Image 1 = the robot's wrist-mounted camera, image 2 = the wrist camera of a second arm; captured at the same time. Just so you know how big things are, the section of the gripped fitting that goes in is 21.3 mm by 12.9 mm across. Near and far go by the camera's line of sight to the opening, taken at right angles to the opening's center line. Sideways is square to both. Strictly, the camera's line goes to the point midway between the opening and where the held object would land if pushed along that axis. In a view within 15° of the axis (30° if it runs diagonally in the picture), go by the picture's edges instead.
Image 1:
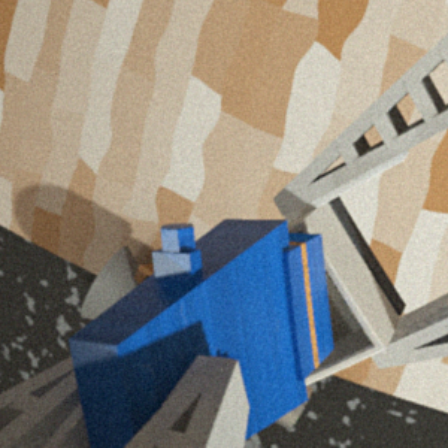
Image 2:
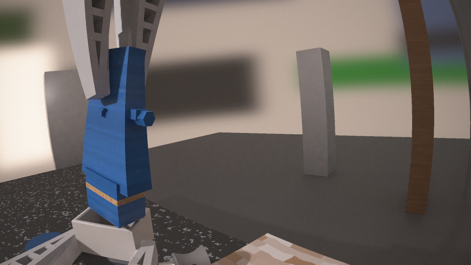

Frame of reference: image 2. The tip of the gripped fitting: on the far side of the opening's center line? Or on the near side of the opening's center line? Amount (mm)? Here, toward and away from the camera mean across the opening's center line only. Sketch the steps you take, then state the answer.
Image 2: tip at (115, 212), opening at (110, 214)
Image 1: tip at (295, 289), opening at (301, 307)
Let g be the gap along the axis, d the offset away from image 2's camera, and s the offset to the right in image 2
s ≈ 2.2 mm
In image 2 it looks 0.4 mm out along the axis: 0.9 g + 0.43 d - 0.01 s = 0.4
In image 1 it looks -1.8 mm out along the axis: 0.48 g + 0.86 d + 0.16 s = -1.8
Solving: g = 2.3 mm, d = -3.8 mm
Answer: 3.8 mm to the near side
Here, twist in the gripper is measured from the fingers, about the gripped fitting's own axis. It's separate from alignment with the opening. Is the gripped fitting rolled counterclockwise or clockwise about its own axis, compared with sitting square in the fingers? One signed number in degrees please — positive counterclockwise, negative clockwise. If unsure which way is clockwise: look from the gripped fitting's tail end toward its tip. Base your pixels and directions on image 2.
4
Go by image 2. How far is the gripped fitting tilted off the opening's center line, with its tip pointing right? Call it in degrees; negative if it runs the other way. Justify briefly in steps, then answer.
Tip at (115, 212)
50 mm back along its center line: (116, 79)
If it were straight, that would be at (103, 79)
The difference has a component of 13.2 px right
At about 2.75 px/mm, that's 13.2 / 2.75 = 4.8 mm
Its tail end leans asin(4.8 / 50) = 6° that way, so its tip points left
Answer: -6
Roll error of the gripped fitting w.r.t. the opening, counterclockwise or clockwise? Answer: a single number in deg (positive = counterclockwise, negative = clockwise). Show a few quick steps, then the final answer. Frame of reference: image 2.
Across its tip, its midline runs from (103, 217) to (127, 208)
Matched to the opening, that would run from (108, 219) to (122, 206)
So it's rolled about 26° clockwise
Answer: -26
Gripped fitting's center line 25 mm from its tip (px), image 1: (236, 331)
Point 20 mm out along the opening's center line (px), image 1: (266, 353)
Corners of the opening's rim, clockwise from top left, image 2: (77, 219), (96, 203), (144, 209), (129, 227)
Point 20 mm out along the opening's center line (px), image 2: (102, 167)
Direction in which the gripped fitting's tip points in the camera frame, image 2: [-0.11, 0.98, 0.14]
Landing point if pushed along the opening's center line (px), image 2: (116, 217)
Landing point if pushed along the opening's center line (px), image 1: (299, 285)
